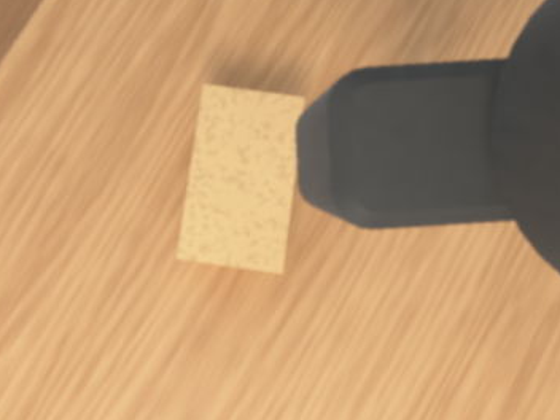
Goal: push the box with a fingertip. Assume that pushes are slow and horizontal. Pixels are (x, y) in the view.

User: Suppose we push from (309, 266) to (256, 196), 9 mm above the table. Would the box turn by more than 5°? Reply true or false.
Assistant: true
